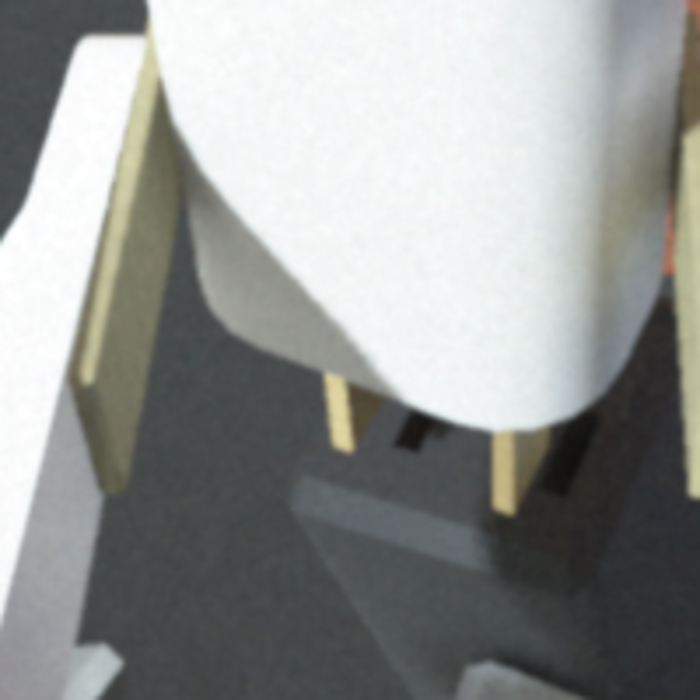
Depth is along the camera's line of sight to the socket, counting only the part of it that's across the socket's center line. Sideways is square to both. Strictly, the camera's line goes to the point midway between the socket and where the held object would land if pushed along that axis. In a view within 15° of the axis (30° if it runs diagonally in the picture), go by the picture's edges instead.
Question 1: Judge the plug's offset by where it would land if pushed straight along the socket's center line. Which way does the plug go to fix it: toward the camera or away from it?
Away from the camera, 4.0 mm.
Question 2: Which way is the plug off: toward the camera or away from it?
Toward the camera, 4.0 mm.
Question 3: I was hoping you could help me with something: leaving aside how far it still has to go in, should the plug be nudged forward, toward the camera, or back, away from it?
back
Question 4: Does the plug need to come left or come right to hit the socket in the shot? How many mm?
Right, 4.2 mm
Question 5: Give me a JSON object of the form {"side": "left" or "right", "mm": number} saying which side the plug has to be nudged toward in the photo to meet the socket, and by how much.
{"side": "right", "mm": 4.2}
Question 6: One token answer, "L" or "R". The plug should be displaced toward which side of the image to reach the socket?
R
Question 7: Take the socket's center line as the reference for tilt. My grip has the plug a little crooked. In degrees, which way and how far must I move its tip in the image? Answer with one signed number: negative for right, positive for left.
-13°
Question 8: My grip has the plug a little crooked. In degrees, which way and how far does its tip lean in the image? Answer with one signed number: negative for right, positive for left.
13°
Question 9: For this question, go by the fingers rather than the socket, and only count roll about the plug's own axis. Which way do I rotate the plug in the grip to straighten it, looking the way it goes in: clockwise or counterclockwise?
counterclockwise
